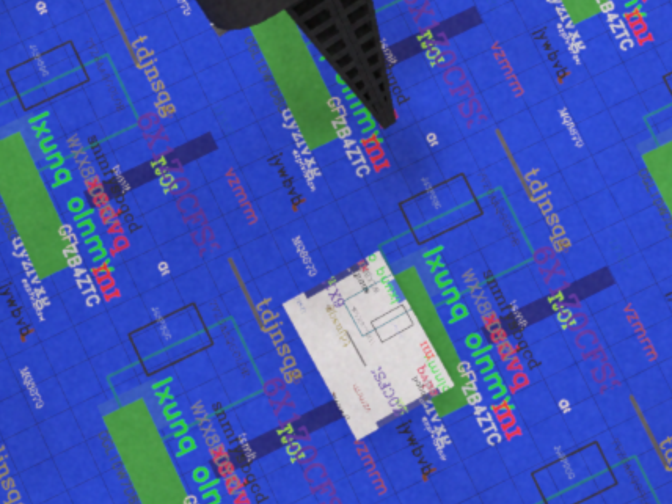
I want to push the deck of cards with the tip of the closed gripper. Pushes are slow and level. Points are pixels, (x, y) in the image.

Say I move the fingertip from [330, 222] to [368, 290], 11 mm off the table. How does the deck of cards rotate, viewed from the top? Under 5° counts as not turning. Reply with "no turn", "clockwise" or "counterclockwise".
clockwise

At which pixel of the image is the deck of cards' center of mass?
[369, 345]

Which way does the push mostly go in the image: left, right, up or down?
down
